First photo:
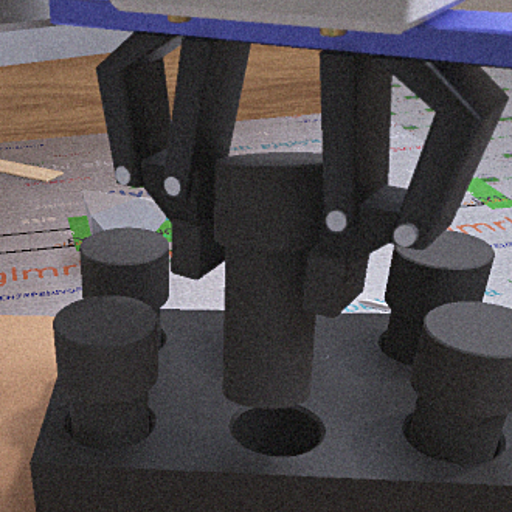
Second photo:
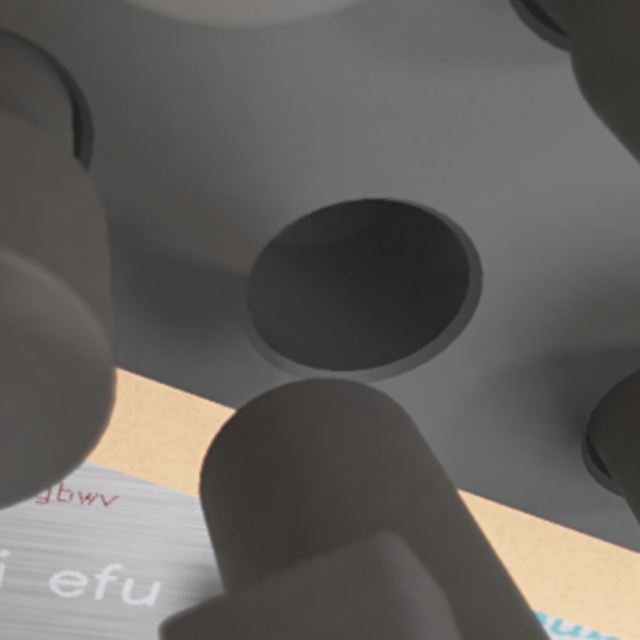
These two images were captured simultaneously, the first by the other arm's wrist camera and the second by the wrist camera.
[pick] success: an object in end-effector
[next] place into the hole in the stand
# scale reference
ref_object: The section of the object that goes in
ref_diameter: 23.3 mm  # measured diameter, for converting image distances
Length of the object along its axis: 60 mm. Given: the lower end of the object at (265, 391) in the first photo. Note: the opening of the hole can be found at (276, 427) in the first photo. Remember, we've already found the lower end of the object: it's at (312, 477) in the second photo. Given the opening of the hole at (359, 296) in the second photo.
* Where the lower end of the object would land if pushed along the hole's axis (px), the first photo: (260, 447)
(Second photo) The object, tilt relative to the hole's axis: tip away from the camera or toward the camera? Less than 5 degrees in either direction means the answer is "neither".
Away
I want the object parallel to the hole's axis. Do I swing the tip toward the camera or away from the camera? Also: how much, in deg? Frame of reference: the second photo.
9.5 degrees toward
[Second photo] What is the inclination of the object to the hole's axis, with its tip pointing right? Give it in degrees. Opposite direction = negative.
-7.4
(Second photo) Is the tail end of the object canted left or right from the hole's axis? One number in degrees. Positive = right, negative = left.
7.4
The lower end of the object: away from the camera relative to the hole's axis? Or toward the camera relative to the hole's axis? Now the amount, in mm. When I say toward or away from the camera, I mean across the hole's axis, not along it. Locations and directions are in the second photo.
3.5 mm away
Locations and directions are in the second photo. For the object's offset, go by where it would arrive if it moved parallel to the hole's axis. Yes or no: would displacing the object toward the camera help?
Yes
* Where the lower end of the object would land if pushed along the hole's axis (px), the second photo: (276, 341)
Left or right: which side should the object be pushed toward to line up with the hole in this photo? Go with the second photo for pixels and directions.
right
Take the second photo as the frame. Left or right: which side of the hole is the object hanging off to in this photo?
left
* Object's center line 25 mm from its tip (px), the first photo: (270, 301)
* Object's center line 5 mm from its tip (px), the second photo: (328, 513)
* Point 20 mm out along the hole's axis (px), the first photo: (283, 369)
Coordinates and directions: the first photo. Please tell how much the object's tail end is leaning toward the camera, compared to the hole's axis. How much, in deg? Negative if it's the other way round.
-11.7
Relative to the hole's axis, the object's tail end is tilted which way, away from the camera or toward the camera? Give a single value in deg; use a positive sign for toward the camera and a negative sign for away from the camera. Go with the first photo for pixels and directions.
-11.7
